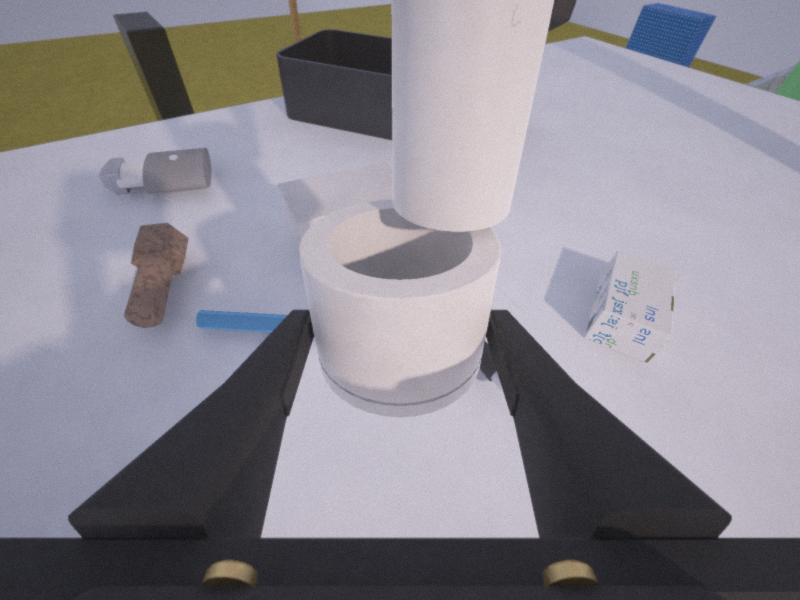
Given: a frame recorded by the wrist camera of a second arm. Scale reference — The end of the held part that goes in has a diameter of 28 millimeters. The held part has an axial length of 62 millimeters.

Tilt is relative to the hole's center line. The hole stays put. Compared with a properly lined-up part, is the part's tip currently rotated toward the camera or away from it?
The tip is rotated 2.2° away from the camera.
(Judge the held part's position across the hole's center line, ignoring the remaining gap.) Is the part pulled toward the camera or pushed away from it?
pushed
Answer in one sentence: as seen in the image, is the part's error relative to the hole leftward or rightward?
Its error is rightward.
